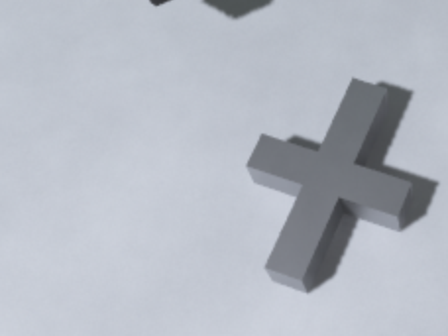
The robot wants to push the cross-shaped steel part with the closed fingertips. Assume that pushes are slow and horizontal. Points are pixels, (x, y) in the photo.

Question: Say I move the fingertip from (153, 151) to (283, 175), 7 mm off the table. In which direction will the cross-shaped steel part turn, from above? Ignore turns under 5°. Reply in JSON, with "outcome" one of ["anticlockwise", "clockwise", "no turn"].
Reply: {"outcome": "no turn"}
